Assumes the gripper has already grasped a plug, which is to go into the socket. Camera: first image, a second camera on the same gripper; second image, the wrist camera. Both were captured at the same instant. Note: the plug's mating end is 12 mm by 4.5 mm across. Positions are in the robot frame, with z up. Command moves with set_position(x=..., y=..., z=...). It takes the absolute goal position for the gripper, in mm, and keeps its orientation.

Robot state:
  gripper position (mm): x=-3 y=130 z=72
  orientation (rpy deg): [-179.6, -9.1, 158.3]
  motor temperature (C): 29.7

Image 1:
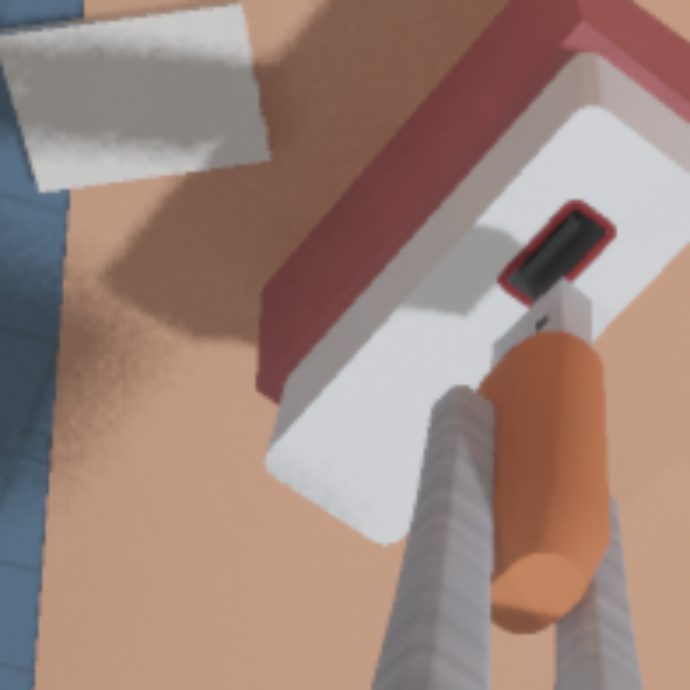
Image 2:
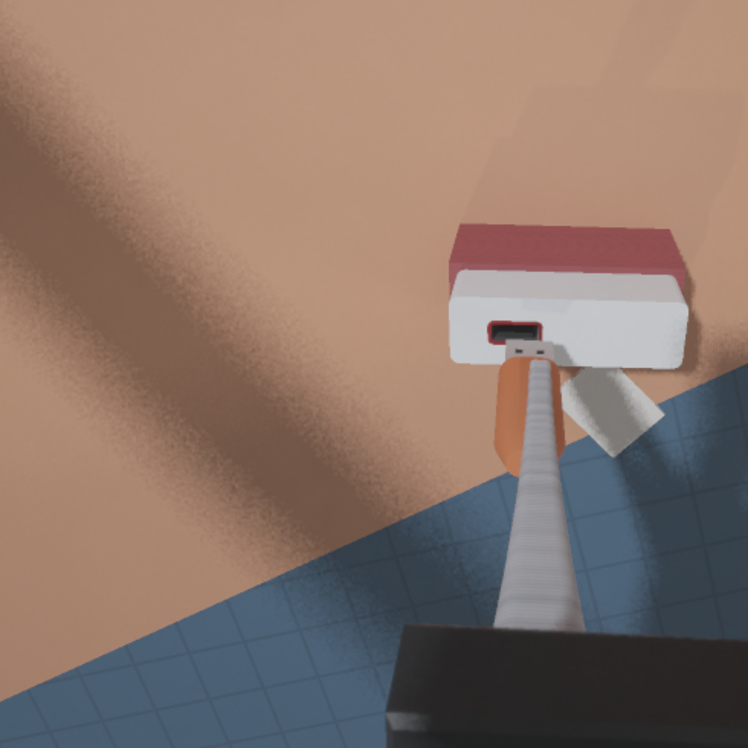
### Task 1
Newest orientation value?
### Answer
[-179.6, -9.1, 158.3]
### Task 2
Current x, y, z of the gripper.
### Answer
x=-3 y=130 z=72
